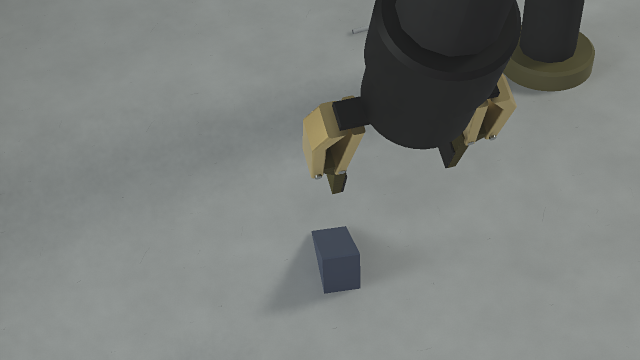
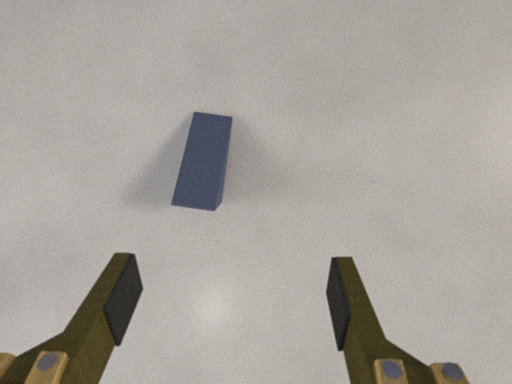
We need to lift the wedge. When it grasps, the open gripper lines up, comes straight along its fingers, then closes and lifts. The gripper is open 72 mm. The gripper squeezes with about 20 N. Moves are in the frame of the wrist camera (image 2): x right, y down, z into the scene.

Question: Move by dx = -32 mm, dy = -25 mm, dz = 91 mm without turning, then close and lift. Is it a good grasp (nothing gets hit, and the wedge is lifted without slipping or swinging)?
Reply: Yes

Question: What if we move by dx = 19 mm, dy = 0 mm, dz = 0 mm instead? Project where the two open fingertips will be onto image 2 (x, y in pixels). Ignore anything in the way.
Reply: (188, 272) and (377, 275)

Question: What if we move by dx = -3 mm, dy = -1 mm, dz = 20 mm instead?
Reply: (148, 257) and (311, 260)

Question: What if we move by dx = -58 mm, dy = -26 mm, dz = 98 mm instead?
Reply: (104, 198) and (210, 200)

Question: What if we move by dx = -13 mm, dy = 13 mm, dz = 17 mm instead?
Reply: (122, 292) and (288, 295)
